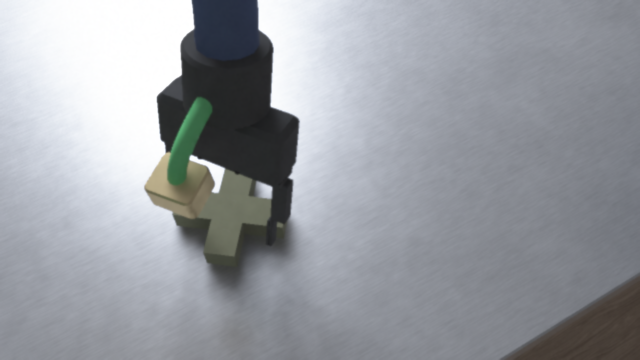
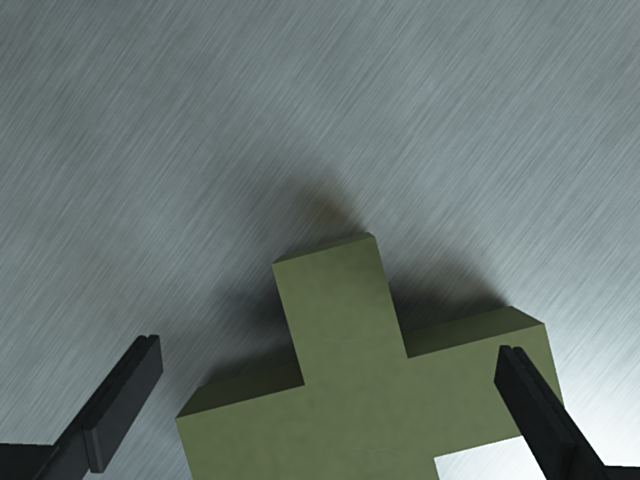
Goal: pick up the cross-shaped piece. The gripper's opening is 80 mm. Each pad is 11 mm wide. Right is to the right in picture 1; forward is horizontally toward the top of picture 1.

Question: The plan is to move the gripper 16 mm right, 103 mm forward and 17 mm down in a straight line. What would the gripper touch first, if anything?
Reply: Nothing
